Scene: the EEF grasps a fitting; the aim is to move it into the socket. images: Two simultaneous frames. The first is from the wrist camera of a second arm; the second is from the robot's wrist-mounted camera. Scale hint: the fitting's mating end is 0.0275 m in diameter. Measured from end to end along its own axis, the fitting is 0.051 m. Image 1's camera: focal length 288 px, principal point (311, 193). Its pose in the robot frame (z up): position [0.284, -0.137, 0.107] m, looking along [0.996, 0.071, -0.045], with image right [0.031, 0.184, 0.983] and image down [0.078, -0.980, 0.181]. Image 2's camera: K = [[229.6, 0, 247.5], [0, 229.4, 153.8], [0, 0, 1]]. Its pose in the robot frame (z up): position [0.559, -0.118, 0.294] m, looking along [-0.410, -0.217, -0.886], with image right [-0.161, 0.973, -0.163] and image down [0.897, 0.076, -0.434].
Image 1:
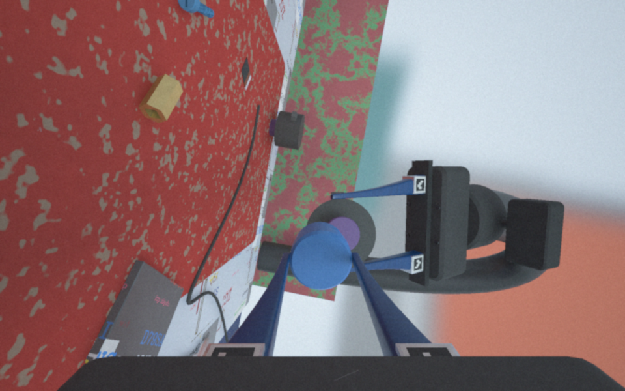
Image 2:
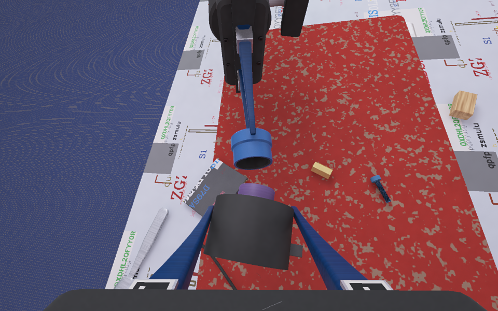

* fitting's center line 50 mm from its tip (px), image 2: (245, 259)
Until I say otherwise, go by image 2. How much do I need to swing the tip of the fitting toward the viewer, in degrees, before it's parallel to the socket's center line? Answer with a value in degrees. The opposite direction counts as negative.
+1
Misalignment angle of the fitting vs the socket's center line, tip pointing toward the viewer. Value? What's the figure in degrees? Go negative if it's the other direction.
-1
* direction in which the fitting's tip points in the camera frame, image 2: [0.17, -0.91, 0.38]
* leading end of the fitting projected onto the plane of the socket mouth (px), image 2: (254, 155)
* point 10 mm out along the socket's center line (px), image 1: (319, 241)
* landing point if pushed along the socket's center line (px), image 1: (346, 246)
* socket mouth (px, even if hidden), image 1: (319, 246)
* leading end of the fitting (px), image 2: (257, 188)
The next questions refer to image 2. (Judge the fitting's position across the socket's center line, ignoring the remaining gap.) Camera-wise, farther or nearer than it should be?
Nearer
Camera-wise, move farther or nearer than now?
Farther
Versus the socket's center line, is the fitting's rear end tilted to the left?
yes
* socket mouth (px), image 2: (253, 163)
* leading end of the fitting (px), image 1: (342, 234)
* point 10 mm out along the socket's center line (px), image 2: (254, 174)
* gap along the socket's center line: 0.027 m
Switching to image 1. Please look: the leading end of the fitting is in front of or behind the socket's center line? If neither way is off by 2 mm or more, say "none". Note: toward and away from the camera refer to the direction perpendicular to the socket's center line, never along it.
behind
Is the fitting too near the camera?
No
